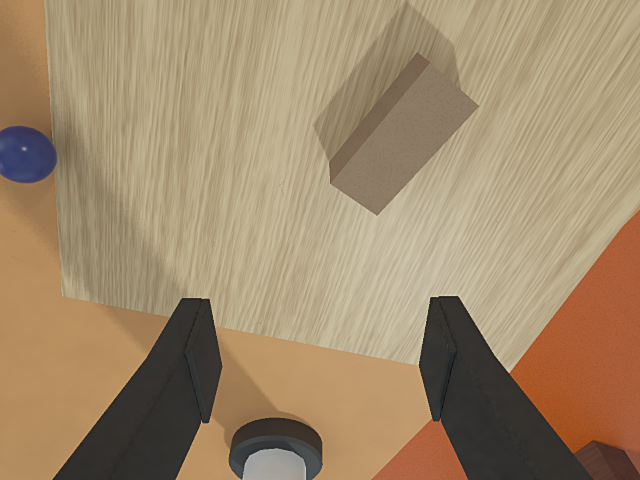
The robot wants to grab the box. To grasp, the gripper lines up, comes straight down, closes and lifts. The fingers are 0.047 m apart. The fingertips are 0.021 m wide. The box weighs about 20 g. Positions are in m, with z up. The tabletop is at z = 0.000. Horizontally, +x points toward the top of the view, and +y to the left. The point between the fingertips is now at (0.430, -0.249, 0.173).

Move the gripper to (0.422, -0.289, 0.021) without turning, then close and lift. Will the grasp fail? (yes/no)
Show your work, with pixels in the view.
Open fingertips: (349, 140) and (436, 139)
Their height above the table: 0.021 m
Way in: a finger hits the box at (347, 165).
Answer: yes
